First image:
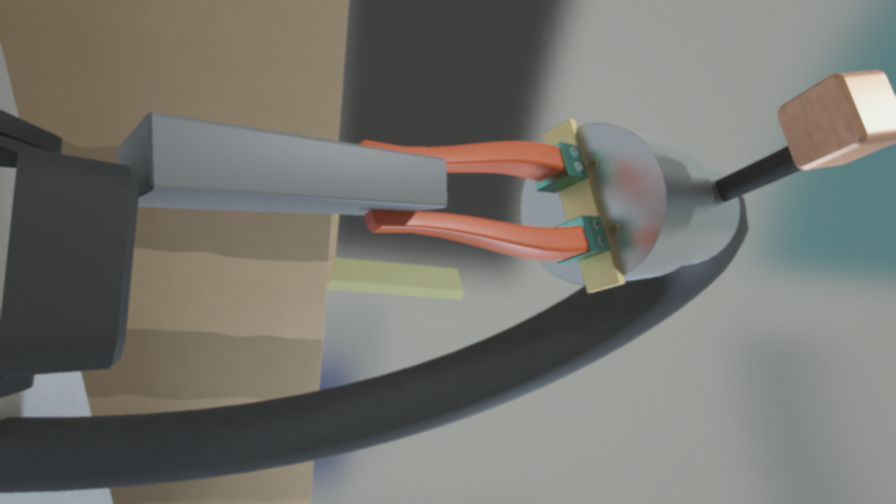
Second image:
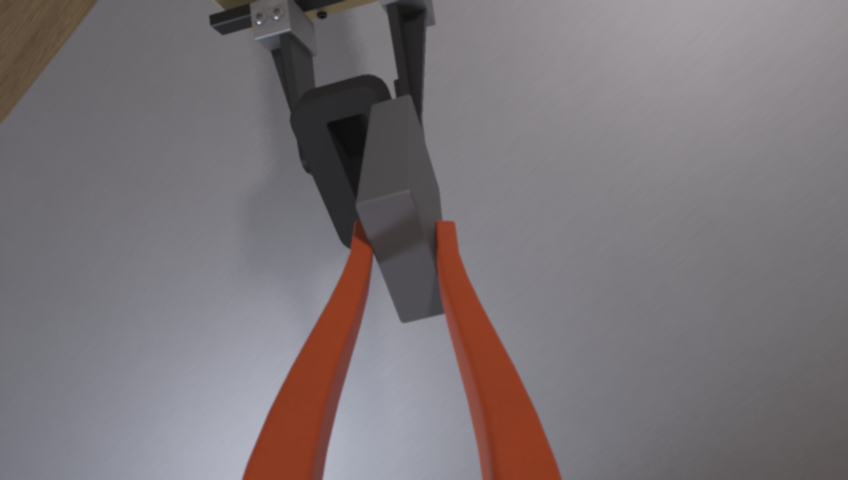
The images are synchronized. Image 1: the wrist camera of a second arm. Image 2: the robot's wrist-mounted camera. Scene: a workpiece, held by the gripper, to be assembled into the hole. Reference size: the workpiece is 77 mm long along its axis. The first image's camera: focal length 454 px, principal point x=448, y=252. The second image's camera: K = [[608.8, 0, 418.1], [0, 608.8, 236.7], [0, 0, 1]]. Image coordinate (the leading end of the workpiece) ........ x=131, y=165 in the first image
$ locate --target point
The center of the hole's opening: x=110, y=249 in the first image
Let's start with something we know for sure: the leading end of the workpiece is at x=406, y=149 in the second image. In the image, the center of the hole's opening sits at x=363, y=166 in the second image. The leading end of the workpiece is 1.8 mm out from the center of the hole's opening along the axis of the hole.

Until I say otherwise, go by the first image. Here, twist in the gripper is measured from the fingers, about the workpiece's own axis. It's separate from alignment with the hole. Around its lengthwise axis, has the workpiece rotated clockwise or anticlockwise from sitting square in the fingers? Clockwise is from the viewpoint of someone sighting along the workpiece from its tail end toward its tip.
anticlockwise
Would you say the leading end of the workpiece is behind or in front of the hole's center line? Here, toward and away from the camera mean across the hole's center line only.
in front
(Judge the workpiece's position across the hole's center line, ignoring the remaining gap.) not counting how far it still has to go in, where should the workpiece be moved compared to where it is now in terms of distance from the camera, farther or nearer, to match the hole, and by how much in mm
farther, 2 mm
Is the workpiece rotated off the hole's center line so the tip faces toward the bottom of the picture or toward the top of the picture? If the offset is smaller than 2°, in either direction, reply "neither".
down
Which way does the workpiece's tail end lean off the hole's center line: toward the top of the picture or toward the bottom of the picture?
up
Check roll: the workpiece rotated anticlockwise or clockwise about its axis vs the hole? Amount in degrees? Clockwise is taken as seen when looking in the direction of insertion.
1° clockwise
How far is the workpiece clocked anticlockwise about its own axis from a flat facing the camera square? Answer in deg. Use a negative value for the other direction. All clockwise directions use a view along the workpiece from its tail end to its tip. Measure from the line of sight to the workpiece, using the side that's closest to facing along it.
-9
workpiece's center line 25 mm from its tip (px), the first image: x=247, y=175
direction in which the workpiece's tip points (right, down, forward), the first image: [-0.73, 0.02, -0.68]
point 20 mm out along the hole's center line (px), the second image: x=355, y=191
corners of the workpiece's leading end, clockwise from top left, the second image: x=372, y=105, x=409, y=95, x=438, y=190, x=404, y=199
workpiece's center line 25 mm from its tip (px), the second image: x=406, y=178
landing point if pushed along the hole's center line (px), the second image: x=407, y=147
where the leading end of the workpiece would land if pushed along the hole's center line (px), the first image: x=121, y=163
